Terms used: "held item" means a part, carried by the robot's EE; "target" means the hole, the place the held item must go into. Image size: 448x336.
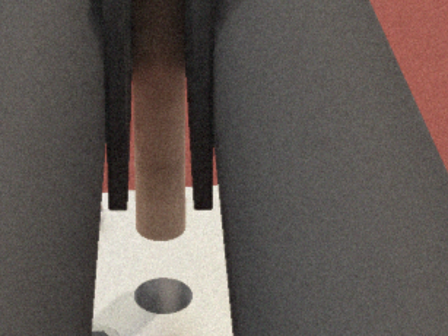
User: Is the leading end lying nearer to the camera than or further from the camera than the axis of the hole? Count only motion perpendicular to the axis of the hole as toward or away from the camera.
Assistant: further
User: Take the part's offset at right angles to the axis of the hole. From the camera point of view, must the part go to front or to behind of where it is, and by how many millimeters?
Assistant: To front, 2.0 mm
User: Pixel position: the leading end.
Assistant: [160, 226]
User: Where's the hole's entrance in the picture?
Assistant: [163, 295]
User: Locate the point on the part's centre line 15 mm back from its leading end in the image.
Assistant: [159, 95]
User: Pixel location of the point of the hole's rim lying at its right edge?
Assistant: [192, 295]
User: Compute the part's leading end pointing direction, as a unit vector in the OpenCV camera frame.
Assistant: [0.02, 0.93, 0.37]
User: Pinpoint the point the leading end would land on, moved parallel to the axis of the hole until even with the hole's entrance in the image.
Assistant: [161, 283]
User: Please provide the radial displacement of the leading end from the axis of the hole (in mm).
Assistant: 2.0
